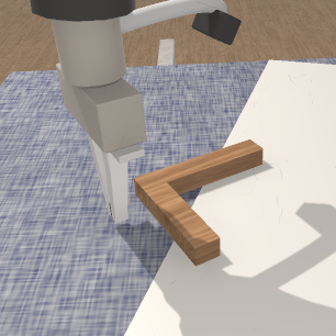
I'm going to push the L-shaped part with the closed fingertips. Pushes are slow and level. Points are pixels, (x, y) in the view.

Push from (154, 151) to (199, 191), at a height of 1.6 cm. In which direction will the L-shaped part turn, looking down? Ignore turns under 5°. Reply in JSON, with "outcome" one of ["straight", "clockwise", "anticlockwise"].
{"outcome": "straight"}
